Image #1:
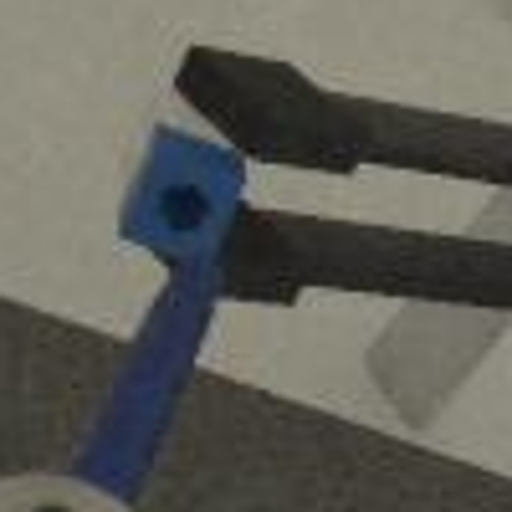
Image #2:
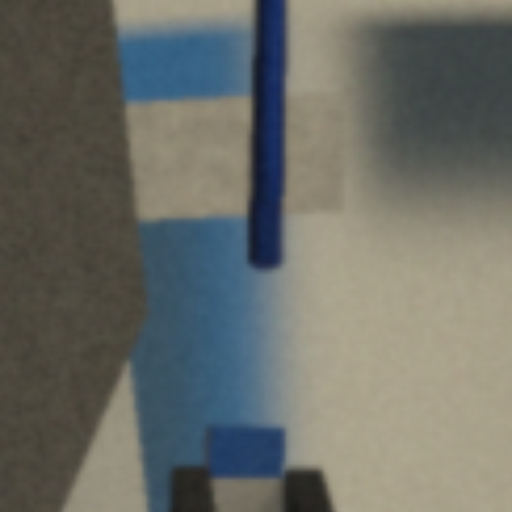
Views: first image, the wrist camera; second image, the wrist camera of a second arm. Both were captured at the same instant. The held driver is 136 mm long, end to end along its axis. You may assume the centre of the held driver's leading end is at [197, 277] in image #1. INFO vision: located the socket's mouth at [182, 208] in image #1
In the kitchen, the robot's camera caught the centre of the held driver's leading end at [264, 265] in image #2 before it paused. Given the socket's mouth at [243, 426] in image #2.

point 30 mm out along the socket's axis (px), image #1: [187, 319]
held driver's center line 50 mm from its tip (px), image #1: [113, 456]
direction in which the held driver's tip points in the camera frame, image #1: [0.14, -0.15, 0.98]
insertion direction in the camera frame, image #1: [-0.02, -0.26, 0.96]
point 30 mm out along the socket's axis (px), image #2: [246, 241]
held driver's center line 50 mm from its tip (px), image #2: [270, 4]
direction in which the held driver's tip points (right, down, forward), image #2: [-0.05, 0.98, -0.20]
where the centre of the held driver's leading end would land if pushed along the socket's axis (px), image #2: [262, 426]
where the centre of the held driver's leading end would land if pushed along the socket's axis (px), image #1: [192, 185]
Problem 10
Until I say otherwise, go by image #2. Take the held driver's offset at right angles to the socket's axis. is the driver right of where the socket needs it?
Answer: yes
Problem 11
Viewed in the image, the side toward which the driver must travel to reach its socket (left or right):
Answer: Left
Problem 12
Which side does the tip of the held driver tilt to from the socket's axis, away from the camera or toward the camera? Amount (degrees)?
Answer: toward, 11 degrees
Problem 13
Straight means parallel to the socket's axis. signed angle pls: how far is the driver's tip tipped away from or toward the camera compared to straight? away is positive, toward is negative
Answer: -11°
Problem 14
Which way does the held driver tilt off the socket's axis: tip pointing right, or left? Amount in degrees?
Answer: left, 1 degree
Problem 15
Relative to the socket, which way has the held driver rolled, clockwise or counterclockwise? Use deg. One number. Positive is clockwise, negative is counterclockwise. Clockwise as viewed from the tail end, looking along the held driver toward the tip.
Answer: 3
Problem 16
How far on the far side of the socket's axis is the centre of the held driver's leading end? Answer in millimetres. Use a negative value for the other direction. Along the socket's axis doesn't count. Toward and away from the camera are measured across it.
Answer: 0
